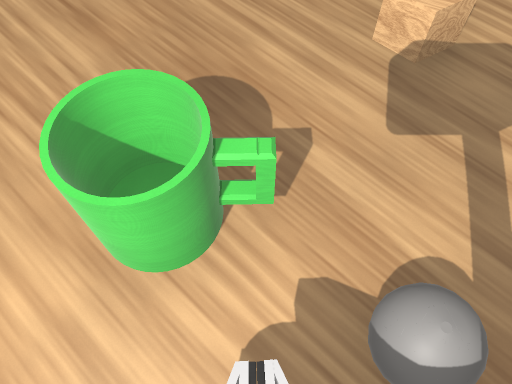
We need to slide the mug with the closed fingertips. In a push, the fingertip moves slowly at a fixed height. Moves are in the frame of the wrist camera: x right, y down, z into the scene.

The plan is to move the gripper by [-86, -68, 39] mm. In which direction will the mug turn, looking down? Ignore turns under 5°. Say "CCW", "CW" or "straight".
CW

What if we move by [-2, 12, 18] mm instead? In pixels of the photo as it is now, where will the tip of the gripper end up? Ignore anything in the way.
[252, 383]

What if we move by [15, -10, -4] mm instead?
[304, 347]

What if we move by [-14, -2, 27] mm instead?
[220, 338]

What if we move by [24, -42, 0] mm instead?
[330, 244]

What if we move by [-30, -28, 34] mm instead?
[182, 267]

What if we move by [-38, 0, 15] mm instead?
[150, 355]

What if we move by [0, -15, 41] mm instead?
[256, 297]

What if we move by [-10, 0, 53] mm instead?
[234, 323]
